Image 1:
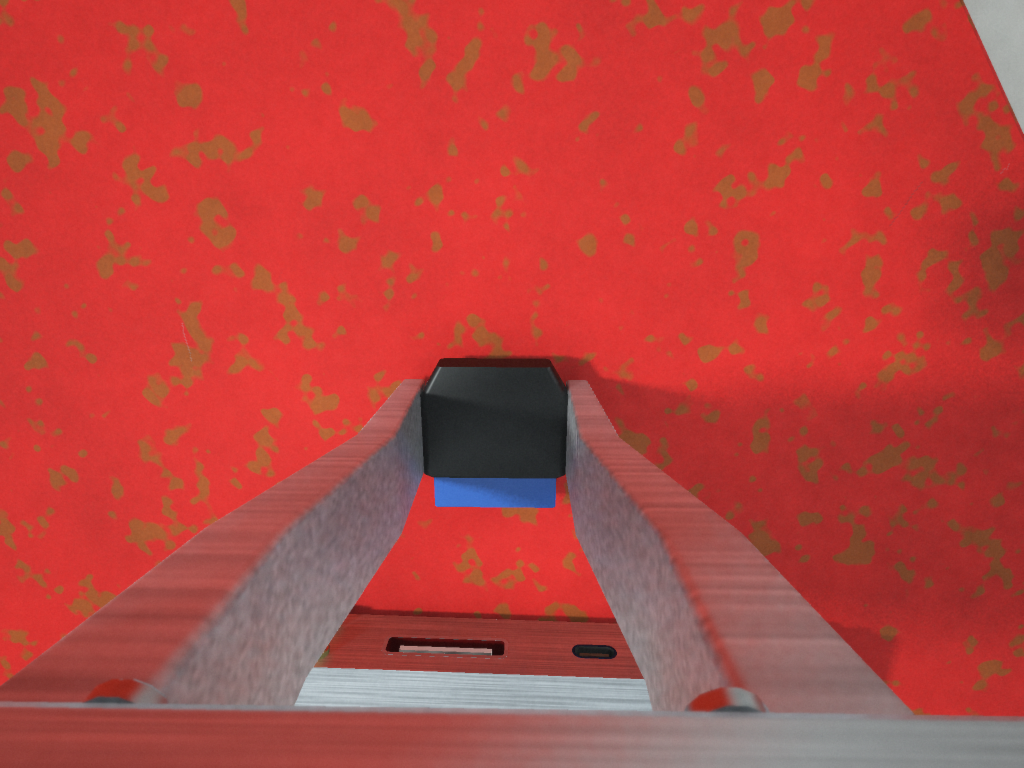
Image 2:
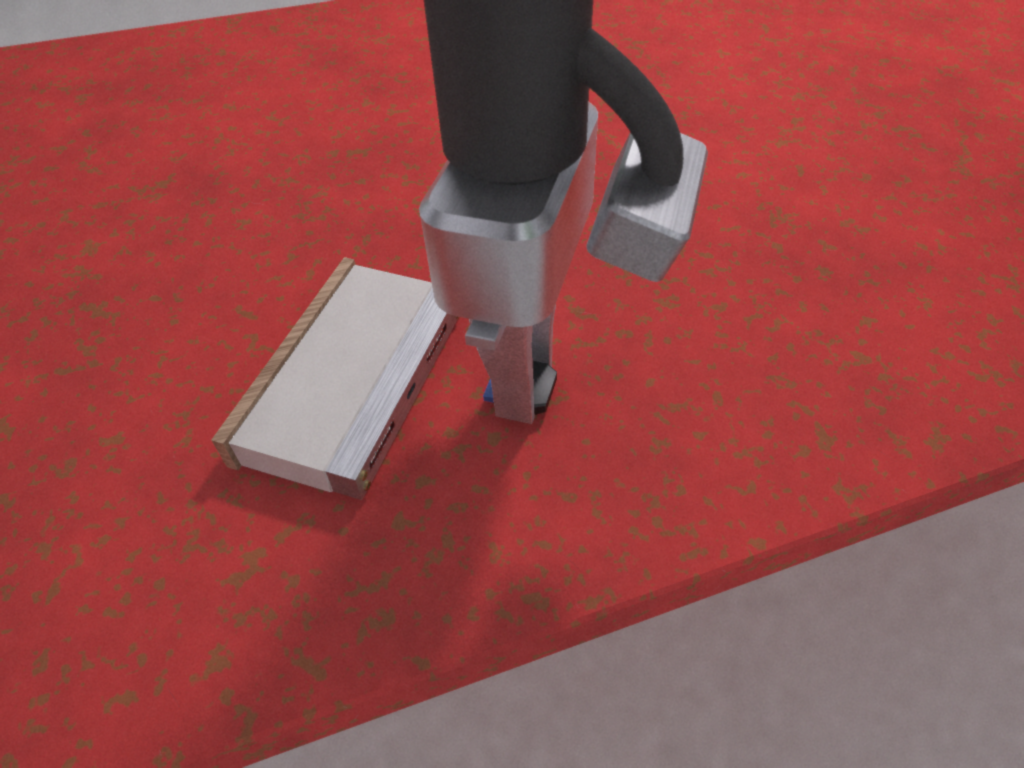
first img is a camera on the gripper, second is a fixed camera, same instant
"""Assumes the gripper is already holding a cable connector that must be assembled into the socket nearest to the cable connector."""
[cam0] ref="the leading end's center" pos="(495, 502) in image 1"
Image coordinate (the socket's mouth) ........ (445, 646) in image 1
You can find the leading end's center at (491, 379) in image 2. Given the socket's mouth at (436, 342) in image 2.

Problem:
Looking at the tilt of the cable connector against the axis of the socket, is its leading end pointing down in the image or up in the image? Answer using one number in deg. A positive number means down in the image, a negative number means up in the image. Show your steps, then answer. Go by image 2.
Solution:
Leading end at (491, 379)
30 mm back along its center line: (548, 390)
If it were straight, that would be at (547, 393)
The difference has a component of 2.6 px up in the image
At about 1.99 px/mm, that's 2.6 / 1.99 = 1.3 mm
Its tail end leans asin(1.3 / 30) = 2° that way, so its leading end points down in the image
So: 2
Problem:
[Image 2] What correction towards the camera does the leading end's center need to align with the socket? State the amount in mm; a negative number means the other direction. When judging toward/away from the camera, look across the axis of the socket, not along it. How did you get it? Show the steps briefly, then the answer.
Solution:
Image 2: leading end at (491, 379), socket at (436, 342)
Image 1: leading end at (495, 502), socket at (445, 646)
Let g be the gap along the axis, d the offset away from image 2's camera, and s the offset downward in image 2
s ≈ 11.3 mm
In image 2 it looks 31.0 mm out along the axis: 0.95 g + 0.31 d - 0.01 s = 31.0
In image 1 it looks 10.9 mm across the axis (right is positive): -0.51 d + 0.86 s = 10.9
Solving: g = 33.5 mm, d = -2.3 mm
So: -2.3
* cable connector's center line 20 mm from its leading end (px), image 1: (494, 417)
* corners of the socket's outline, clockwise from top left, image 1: (389, 636), (504, 641), (504, 656), (384, 651)
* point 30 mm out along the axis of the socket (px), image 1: (445, 527)
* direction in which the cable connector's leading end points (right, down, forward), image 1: [0.00, 0.95, 0.31]
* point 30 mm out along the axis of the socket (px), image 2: (491, 356)
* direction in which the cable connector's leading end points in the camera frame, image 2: [-0.96, -0.20, 0.20]
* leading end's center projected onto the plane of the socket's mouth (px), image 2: (430, 363)
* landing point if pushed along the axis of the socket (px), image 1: (492, 632)
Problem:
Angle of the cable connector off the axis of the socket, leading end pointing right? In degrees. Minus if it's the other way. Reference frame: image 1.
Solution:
2
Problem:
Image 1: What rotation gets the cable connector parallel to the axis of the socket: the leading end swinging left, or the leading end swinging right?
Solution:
left
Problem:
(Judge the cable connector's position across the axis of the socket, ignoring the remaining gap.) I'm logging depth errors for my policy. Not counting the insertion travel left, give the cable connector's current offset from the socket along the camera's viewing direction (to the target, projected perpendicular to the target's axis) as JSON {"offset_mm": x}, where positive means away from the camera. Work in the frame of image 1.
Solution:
{"offset_mm": 4.4}
